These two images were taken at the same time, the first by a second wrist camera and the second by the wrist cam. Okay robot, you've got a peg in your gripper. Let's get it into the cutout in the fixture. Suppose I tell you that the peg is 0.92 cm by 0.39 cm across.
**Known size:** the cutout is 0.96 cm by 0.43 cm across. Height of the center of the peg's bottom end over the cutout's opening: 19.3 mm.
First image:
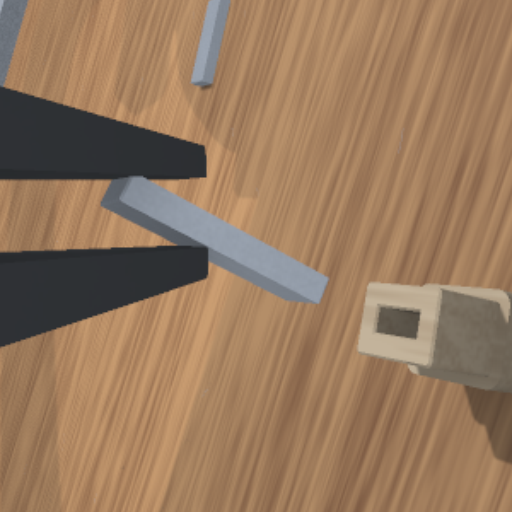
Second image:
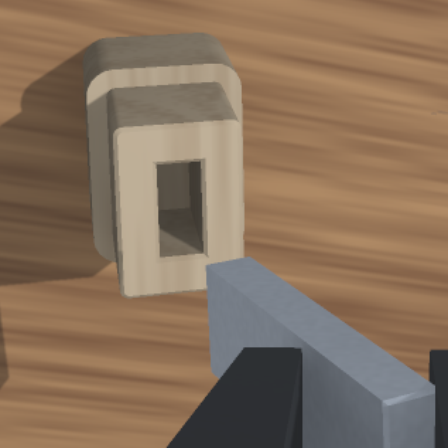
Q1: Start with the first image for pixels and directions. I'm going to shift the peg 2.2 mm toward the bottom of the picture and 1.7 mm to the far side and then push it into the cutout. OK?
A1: Not yet. Tilt the peg's back end 14° toward the bottom of the picture and 6° to the near side, pivoting on its tip. Then make that move, and push it straight in.
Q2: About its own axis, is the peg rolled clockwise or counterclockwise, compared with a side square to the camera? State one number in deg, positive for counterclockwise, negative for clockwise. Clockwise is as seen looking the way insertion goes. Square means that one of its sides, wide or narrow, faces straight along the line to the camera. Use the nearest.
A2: +12
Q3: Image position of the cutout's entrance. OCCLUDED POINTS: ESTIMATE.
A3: [395, 322]
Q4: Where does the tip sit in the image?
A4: [308, 290]
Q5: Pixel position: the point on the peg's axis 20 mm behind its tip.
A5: [190, 228]
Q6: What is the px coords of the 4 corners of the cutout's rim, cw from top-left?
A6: [378, 306], [418, 311], [414, 339], [374, 332]
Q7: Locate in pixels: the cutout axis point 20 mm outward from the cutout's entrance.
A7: [294, 303]
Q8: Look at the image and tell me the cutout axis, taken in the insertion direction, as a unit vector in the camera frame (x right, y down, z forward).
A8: [0.80, 0.21, 0.56]
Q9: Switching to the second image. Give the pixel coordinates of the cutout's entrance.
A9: [180, 211]
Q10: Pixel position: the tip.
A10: [229, 312]
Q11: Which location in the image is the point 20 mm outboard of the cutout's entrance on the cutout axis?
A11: [204, 299]
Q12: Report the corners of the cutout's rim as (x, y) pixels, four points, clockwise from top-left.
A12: [156, 166], [201, 162], [203, 254], [160, 259]
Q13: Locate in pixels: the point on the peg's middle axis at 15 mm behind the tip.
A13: [305, 375]
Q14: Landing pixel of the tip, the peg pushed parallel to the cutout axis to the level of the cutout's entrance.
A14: [202, 226]
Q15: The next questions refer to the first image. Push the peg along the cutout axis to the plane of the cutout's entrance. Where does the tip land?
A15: [405, 310]
